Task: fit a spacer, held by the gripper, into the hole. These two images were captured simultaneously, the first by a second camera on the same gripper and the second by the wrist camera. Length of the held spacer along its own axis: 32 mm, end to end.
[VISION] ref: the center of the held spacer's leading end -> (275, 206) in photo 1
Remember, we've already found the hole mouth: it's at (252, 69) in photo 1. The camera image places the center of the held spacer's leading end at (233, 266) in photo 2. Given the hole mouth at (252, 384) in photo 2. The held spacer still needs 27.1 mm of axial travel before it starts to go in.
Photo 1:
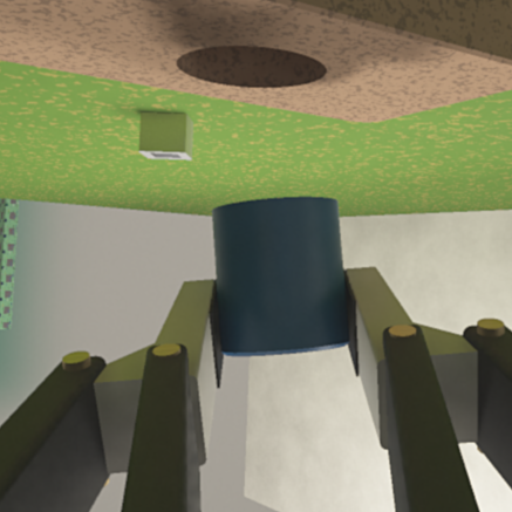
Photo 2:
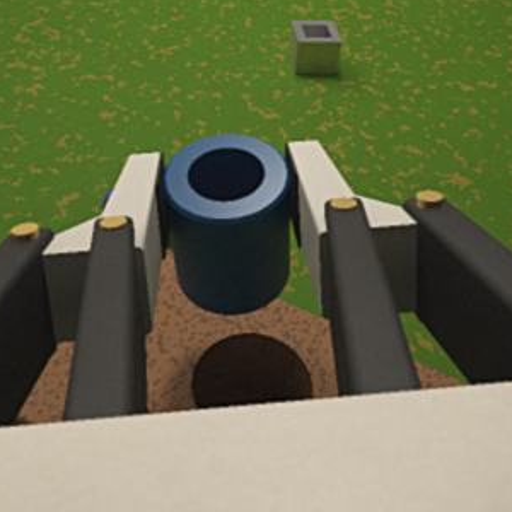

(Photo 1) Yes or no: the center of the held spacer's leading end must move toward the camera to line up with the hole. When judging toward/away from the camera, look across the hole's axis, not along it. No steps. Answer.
Yes
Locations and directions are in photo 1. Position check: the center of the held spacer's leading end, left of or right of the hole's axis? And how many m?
0.006 m right
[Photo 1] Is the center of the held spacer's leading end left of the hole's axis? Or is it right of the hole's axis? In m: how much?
0.006 m right
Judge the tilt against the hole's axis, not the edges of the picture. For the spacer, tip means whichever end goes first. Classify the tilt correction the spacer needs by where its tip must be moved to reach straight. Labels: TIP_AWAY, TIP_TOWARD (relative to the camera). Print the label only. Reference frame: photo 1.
TIP_TOWARD
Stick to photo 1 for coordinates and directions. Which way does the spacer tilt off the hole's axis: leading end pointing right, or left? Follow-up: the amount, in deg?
6° left
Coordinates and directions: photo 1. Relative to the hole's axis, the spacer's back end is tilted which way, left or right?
Right
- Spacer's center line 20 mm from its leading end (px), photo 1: (281, 295)
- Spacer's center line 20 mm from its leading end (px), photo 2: (228, 210)
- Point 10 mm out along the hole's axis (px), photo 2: (255, 360)
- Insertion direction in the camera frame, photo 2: [-0.07, 0.83, 0.56]
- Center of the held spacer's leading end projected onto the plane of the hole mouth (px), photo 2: (227, 335)
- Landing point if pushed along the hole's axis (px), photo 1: (279, 88)
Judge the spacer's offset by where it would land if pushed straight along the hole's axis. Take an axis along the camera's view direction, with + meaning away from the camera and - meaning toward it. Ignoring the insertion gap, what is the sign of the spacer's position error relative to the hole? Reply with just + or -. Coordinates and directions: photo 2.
+
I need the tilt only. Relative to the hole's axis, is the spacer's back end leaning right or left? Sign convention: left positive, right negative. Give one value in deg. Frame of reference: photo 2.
6
